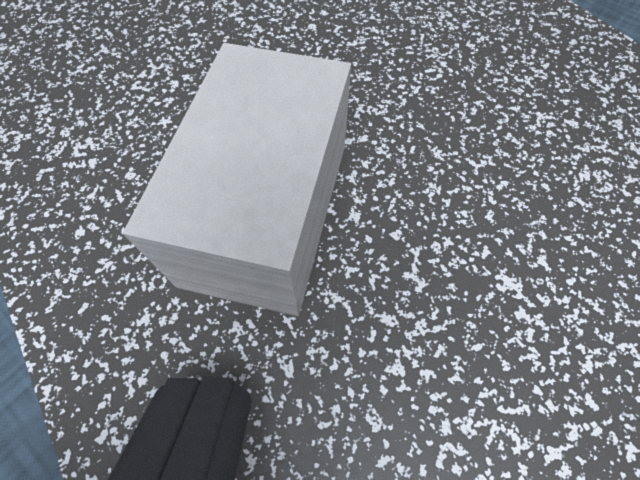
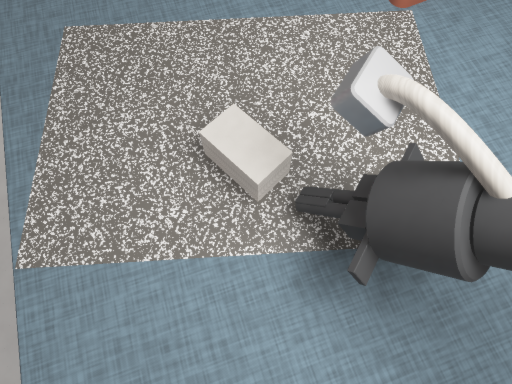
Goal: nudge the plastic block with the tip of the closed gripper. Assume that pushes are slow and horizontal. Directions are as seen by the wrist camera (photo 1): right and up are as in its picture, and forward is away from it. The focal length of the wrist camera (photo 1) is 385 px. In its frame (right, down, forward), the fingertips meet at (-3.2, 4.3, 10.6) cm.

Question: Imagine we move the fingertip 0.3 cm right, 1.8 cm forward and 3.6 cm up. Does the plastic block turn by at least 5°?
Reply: No.
